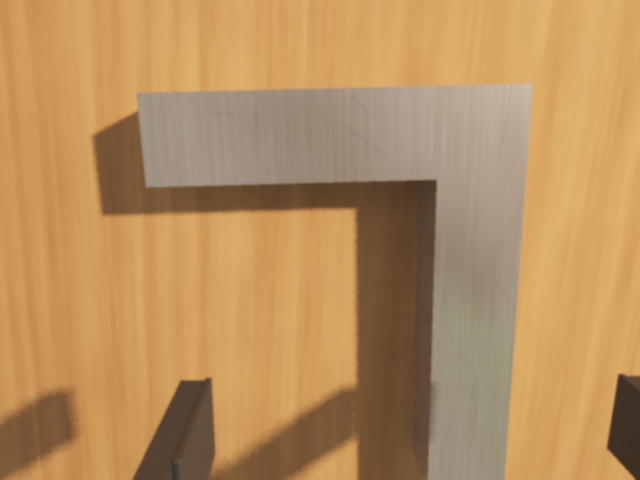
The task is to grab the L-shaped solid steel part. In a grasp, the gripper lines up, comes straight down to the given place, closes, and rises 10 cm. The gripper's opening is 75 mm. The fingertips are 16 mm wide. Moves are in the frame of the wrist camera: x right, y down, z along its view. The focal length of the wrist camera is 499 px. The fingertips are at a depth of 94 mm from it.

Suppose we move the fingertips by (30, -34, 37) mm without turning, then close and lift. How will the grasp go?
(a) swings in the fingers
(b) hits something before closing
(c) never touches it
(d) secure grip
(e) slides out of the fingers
d

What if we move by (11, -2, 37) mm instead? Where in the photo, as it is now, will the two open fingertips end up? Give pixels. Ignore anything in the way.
(286, 358) and (570, 355)

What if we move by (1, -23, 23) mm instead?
(239, 280) and (558, 279)
